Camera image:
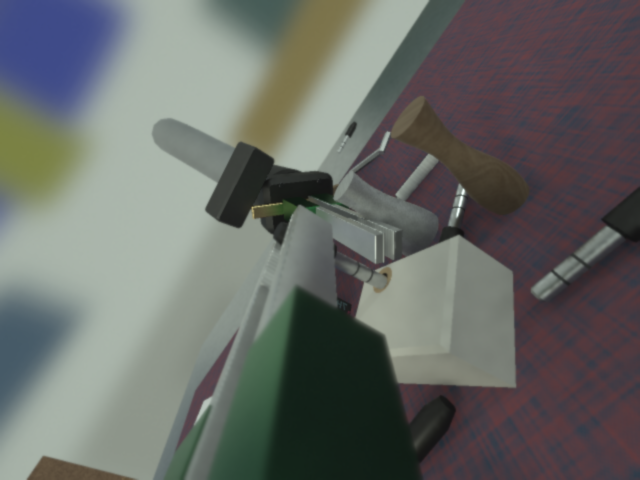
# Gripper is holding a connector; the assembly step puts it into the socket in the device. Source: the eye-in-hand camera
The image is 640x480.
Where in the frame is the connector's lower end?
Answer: (383, 283)

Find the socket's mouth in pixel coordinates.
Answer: (382, 279)

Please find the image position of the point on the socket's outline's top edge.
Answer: (386, 272)

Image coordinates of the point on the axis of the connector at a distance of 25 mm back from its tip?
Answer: (338, 260)

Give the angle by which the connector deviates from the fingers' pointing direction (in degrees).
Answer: 77

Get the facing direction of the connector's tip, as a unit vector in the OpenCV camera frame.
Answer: [0.80, 0.43, 0.42]

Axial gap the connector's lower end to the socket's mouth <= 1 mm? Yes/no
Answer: Yes

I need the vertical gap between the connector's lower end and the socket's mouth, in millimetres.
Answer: 0

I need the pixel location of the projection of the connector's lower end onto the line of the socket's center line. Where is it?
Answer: (381, 279)

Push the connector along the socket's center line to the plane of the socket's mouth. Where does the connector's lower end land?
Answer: (384, 283)

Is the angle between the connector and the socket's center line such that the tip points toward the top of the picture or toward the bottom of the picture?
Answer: Up

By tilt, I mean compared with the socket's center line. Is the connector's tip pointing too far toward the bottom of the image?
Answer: No

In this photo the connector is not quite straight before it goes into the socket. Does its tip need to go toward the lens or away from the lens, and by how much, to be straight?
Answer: Toward the lens, 7°

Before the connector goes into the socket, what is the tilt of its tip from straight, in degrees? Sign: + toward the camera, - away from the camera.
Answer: -7°

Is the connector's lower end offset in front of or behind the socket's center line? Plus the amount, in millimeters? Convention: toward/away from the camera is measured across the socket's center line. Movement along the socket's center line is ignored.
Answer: 3 mm in front

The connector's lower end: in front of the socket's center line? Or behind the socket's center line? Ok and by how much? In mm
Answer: 3 mm in front
